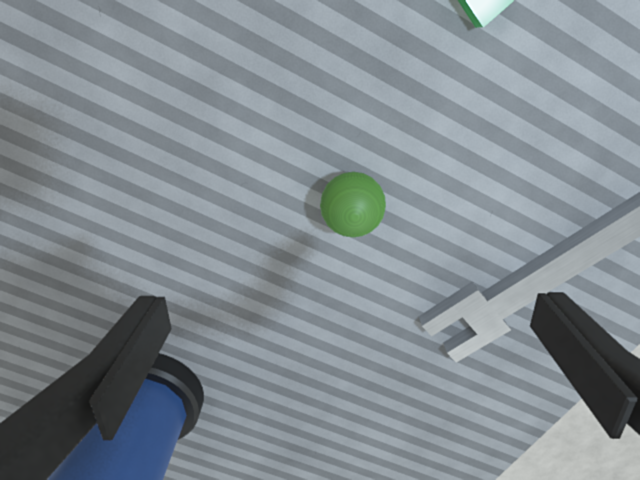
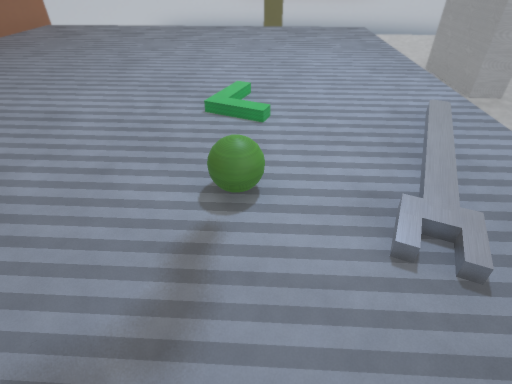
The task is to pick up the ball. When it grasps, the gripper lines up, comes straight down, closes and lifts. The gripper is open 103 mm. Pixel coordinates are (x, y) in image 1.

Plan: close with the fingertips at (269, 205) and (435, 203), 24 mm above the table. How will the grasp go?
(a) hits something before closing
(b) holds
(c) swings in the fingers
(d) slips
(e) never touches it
b
